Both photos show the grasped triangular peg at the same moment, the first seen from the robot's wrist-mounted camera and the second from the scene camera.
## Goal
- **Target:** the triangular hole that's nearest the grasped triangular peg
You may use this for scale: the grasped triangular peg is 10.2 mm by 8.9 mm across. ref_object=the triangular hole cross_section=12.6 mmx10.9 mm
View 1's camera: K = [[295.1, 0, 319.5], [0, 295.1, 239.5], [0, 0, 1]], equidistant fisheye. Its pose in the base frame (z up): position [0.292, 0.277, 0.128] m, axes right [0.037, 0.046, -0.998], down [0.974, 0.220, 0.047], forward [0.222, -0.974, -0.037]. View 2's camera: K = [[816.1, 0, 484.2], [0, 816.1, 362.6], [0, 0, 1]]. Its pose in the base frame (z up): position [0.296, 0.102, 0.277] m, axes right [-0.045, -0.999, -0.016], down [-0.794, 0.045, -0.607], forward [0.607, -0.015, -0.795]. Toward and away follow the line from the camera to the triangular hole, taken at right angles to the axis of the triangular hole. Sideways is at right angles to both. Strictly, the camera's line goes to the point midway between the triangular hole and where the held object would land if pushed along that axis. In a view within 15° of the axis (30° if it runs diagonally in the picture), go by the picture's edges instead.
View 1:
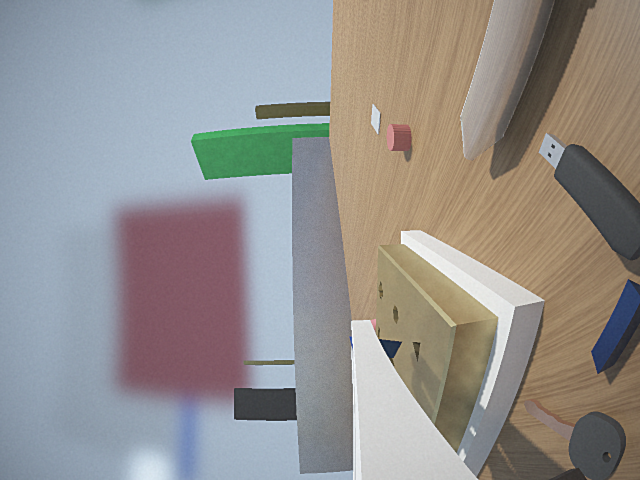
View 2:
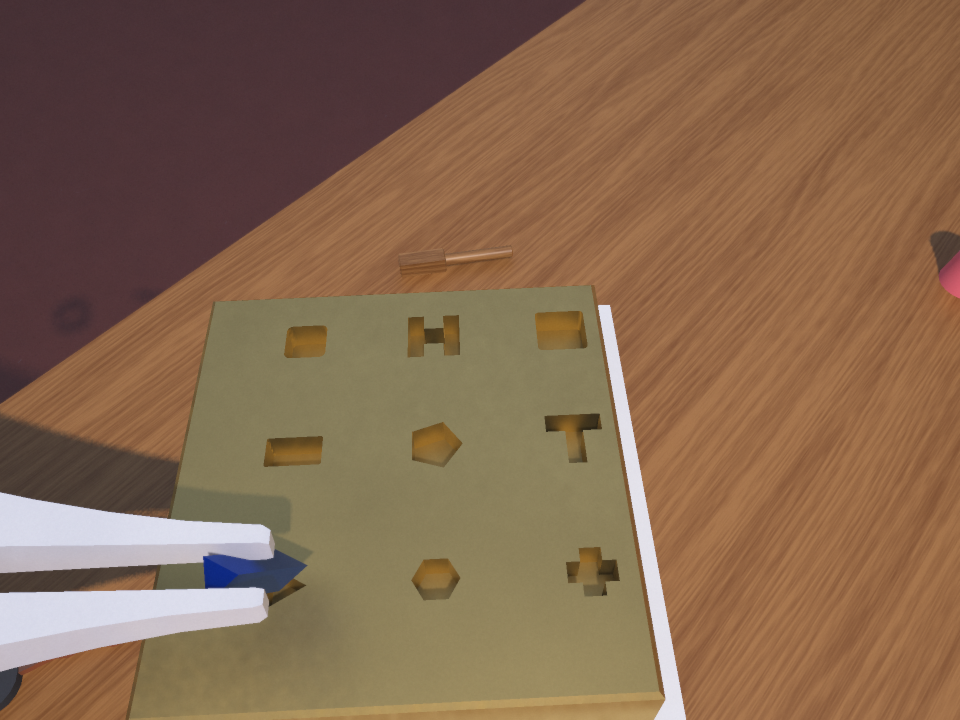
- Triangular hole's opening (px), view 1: (416, 348)
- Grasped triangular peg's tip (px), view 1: (394, 347)
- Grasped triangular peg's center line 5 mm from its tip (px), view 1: (388, 346)
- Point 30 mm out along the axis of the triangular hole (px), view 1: (360, 355)
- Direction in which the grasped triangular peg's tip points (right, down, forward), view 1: [0.83, 0.30, 0.47]
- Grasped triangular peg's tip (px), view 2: (287, 568)
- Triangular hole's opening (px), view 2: (278, 586)
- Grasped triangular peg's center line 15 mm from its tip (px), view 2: (250, 573)
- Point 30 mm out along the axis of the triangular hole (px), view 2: (249, 535)
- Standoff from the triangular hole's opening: 11 mm
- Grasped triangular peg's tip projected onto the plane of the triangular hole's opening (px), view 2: (295, 585)
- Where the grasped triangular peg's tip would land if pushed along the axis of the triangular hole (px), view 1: (413, 344)
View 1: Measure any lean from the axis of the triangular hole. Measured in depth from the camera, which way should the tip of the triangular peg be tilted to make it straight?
Toward the camera
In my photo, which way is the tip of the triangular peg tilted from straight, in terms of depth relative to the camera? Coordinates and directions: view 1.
Away from the camera
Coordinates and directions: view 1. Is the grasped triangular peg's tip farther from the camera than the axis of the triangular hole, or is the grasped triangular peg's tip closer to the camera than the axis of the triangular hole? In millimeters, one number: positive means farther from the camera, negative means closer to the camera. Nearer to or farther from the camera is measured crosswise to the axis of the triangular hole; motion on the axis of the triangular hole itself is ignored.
4
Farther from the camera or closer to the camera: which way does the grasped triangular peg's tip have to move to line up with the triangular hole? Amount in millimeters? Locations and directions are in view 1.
4 mm closer
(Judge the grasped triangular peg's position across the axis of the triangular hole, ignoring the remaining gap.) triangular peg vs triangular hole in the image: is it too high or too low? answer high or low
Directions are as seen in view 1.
high
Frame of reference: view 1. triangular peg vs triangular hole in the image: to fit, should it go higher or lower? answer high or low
low
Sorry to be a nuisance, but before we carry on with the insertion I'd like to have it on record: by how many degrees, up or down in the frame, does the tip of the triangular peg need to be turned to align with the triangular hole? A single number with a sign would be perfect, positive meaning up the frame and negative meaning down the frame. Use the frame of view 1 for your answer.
+8°
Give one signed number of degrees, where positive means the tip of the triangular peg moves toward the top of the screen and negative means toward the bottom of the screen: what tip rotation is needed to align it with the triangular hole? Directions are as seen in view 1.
8
